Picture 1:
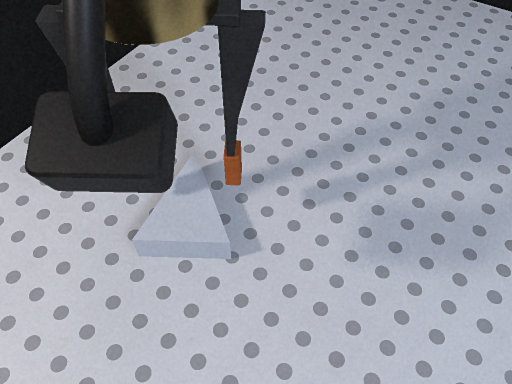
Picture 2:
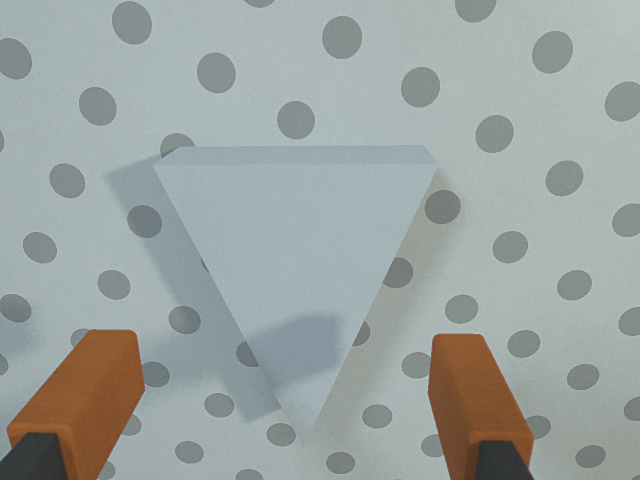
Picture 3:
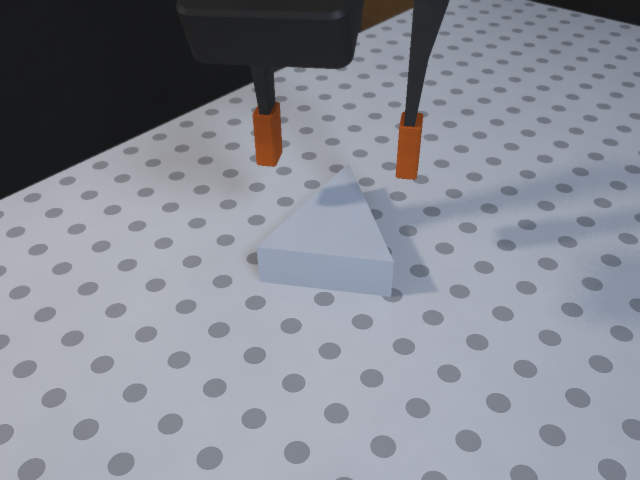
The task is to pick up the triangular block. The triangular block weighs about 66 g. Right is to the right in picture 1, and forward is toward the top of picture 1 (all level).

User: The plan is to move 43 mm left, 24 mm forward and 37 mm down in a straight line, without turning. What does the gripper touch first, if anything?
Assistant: The triangular block
